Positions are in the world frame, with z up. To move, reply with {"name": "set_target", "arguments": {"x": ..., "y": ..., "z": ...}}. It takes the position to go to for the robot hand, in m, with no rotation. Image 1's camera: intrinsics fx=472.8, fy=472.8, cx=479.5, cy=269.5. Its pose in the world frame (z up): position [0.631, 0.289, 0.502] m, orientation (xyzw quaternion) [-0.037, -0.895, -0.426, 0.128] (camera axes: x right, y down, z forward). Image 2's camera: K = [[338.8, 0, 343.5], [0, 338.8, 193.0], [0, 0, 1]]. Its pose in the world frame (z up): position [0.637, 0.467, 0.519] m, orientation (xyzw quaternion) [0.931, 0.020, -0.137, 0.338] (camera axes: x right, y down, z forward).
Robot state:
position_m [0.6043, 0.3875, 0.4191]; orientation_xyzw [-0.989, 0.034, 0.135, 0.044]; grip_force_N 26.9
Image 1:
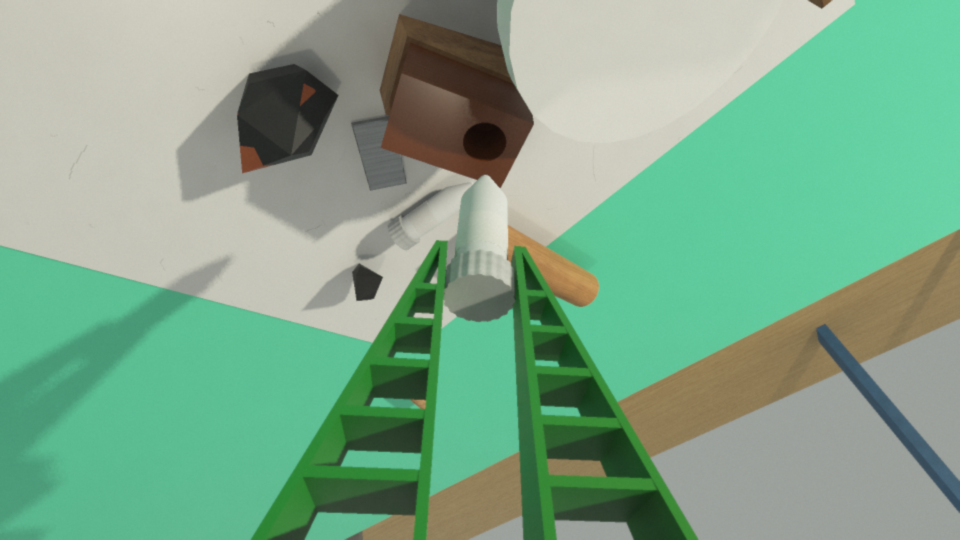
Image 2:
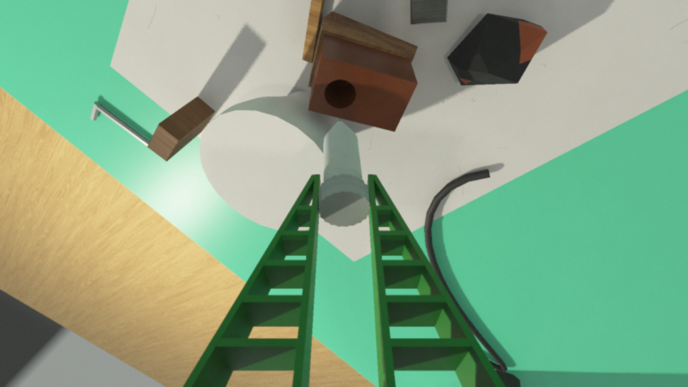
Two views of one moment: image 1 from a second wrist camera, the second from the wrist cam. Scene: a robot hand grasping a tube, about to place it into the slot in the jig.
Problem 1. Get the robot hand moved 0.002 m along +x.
{"name": "set_target", "arguments": {"x": 0.6063, "y": 0.3875, "z": 0.4191}}

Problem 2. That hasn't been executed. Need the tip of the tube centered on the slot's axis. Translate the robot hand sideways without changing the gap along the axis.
{"name": "set_target", "arguments": {"x": 0.6043, "y": 0.3885, "z": 0.4192}}

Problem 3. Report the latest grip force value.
26.9 N
